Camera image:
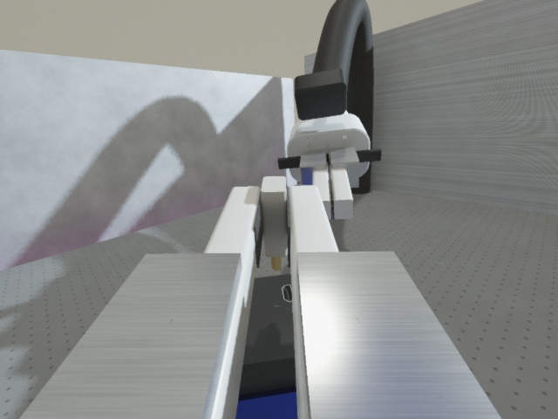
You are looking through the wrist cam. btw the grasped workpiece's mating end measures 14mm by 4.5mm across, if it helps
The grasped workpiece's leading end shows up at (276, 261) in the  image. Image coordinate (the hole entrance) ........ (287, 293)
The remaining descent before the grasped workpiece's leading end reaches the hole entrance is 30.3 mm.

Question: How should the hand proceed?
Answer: Tilt the grasped workpiece's upper end 2 degrees left and 9 degrees to the far side, pivoting on its lower end. Twist it 8 degrees counterclockwise, as seen from its upper end. Move the grasped workpiece 4.7 mm right and 15.8 mm to the far side. Then slide it straight in.
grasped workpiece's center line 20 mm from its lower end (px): (275, 225)
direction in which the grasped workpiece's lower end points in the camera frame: [0.02, 0.89, 0.46]
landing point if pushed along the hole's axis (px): (280, 312)
